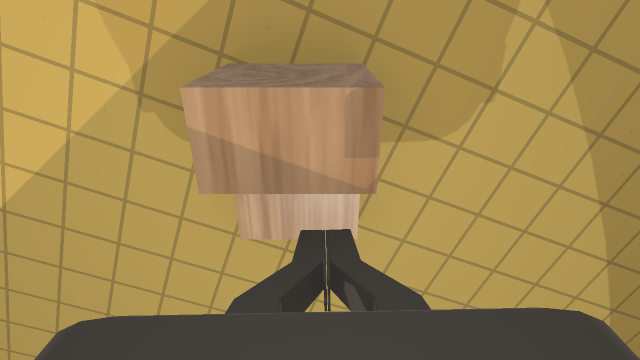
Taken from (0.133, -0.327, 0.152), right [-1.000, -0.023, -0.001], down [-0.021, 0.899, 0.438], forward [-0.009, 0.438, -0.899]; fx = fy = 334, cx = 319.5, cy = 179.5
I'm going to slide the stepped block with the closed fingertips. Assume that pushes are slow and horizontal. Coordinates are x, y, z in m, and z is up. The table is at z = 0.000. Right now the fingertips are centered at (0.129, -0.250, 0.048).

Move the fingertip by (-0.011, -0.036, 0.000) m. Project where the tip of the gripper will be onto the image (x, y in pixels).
(363, 155)

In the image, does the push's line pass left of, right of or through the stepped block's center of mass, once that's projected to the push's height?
Right of it

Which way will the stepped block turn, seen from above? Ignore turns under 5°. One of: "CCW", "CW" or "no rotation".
CCW

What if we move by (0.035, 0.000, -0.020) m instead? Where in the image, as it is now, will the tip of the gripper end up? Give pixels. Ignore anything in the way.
(244, 214)

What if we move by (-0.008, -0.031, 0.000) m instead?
(352, 170)
